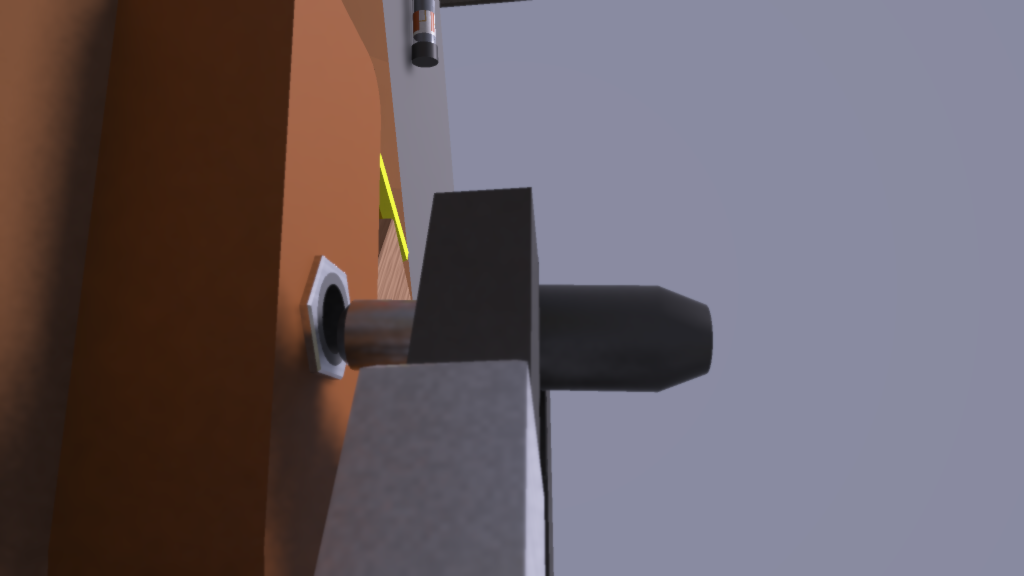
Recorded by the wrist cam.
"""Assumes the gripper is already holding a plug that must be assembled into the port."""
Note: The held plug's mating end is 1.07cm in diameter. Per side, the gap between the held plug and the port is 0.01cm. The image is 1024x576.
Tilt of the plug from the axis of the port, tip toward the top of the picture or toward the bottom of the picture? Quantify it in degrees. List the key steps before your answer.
Tip at (344, 334)
50 mm back along its center line: (679, 338)
If it were straight, that would be at (680, 319)
The difference has a component of 19.2 px toward the bottom of the picture
At about 6.87 px/mm, that's 19.2 / 6.87 = 2.8 mm
Its back end leans asin(2.8 / 50) = 3° that way, so its tip points toward the top of the picture
Answer: 3 deg up

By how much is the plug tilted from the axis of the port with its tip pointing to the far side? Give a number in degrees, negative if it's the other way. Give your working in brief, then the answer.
Tip at (344, 334)
50 mm back along its center line: (679, 338)
If it were straight, that would be at (680, 319)
The difference has a component of 0.9 px to the far side
At about 1.09 px/mm, that's 0.9 / 1.09 = 0.8 mm
Its back end leans asin(0.8 / 50) = 1° that way, so its tip points to the near side
Answer: -1

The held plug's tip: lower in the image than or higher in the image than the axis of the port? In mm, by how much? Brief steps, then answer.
Tip at (344, 334), port at (334, 318)
Gap along the axis ≈ 2.3 mm
Pushed straight in, it lands at (330, 335)
Its miss has a component of 16.1 px toward the bottom of the picture
Scale that way ≈ 6.53 px/mm
Offset = 16.1 / 6.53 = 2.5 mm
Answer: 2.5 mm lower

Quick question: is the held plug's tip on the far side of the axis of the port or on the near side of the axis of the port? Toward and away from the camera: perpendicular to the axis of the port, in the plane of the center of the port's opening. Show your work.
Tip at (344, 334), port at (334, 318)
Gap along the axis ≈ 2.3 mm
Pushed straight in, it lands at (330, 335)
Its miss has a component of 4.9 px to the near side
Scale that way ≈ 2.23 px/mm
Offset = 4.9 / 2.23 = 2.2 mm
Answer: near side

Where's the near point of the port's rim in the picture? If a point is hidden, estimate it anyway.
(321, 319)

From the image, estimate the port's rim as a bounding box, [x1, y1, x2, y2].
[321, 284, 345, 354]

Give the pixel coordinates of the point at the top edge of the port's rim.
(333, 283)

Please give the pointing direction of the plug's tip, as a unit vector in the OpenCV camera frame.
[-1.00, -0.01, 0.07]
